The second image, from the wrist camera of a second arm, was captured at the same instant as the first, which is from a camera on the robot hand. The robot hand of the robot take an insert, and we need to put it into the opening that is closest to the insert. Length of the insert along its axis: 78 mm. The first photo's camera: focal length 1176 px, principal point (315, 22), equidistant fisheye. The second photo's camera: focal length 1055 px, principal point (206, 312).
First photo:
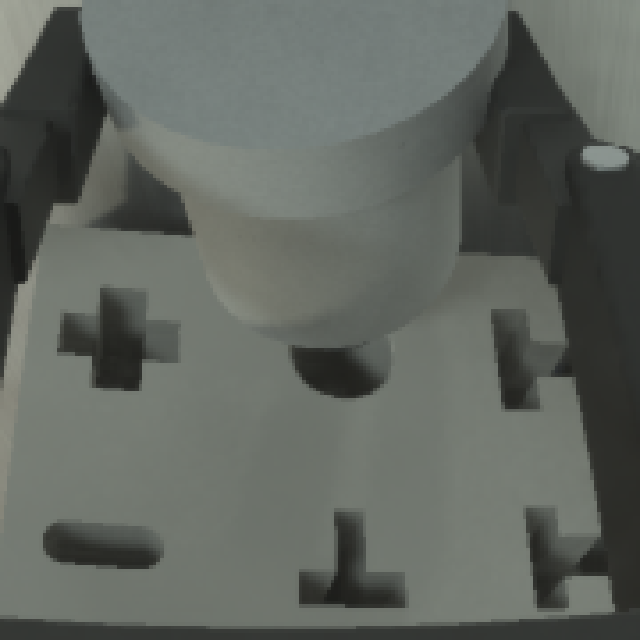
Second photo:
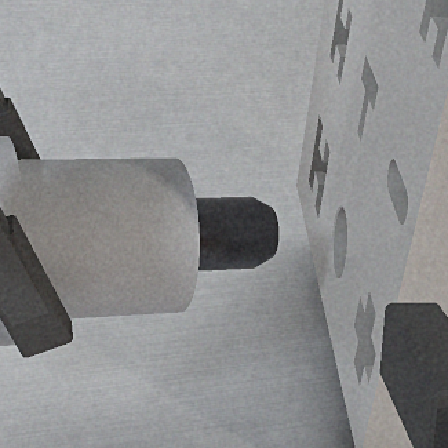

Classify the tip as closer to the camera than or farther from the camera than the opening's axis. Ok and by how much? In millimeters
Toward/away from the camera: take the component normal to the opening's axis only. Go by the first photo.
closer, 6 mm
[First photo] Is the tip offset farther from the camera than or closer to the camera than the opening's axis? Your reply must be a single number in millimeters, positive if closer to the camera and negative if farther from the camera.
6
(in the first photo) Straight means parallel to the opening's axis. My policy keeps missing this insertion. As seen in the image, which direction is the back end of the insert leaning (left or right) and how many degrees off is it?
Left, 12 degrees
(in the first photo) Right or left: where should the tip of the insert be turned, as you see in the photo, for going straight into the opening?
left
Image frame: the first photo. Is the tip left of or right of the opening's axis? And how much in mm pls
left, 2 mm
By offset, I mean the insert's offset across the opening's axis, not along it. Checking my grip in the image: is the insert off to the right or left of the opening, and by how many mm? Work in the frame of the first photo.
Left, 2 mm
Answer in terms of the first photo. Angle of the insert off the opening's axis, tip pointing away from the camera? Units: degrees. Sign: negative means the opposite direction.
7
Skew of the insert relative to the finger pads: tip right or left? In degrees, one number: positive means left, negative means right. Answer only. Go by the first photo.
-7
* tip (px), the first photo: (341, 315)
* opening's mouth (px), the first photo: (342, 352)
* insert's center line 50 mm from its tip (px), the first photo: (314, 131)
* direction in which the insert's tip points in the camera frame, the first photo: [0.09, 0.69, 0.72]
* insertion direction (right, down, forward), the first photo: [-0.14, 0.73, 0.67]
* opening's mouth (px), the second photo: (339, 243)
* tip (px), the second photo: (269, 232)
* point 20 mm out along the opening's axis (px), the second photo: (264, 240)
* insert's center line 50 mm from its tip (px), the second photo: (77, 239)
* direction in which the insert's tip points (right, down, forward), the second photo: [0.95, -0.06, 0.31]
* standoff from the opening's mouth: 19 mm
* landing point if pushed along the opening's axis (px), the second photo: (343, 235)
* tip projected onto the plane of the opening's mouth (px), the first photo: (324, 374)
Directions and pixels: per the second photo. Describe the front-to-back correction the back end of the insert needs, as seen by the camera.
Leaning away from the camera
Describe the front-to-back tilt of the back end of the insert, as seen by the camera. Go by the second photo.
Leaning toward the camera
